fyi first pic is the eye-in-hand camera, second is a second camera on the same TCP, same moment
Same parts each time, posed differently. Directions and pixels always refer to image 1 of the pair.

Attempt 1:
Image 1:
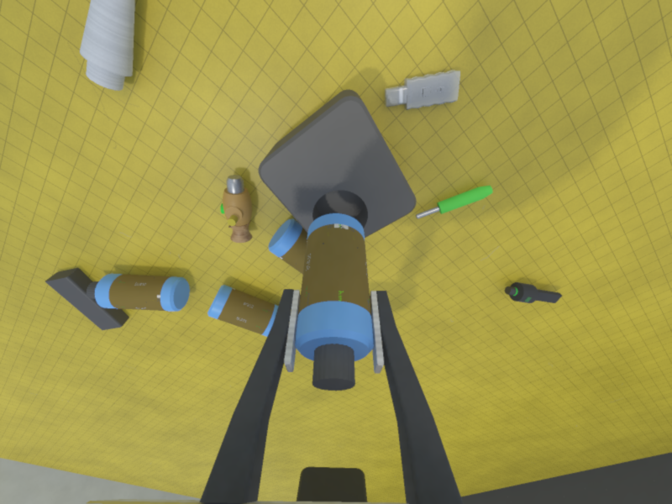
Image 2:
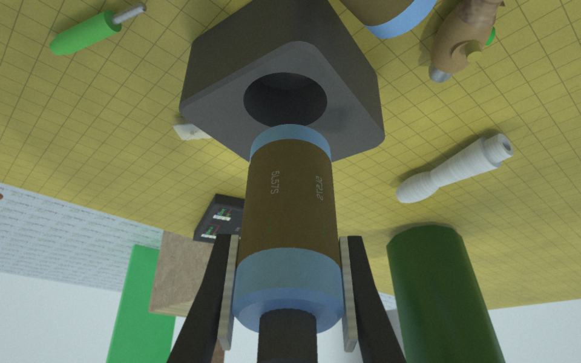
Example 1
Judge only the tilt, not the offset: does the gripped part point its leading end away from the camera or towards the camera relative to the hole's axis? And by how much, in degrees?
Towards, 13°
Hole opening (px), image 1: (340, 216)

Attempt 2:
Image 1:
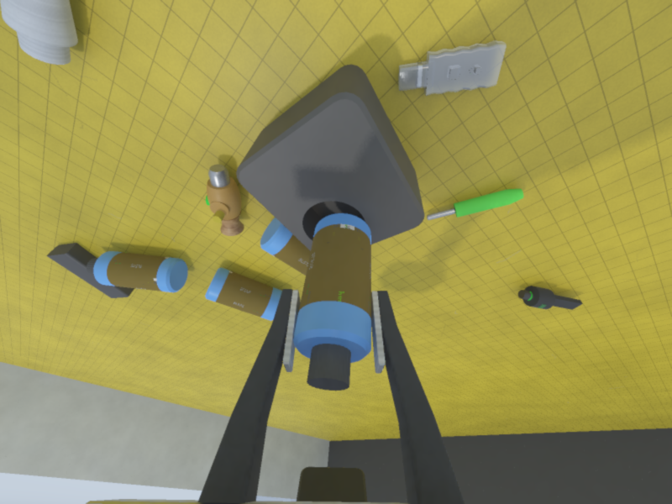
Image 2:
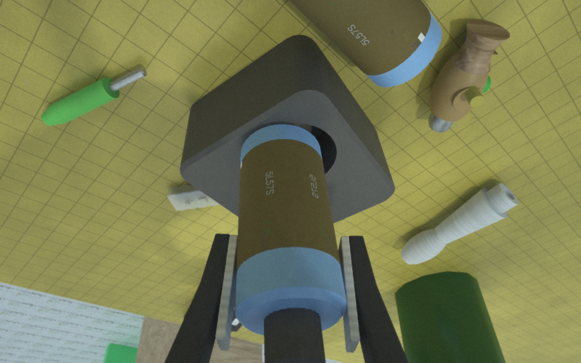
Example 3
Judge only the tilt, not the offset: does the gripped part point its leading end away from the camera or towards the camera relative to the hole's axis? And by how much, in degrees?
Towards, 1°
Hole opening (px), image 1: (334, 226)
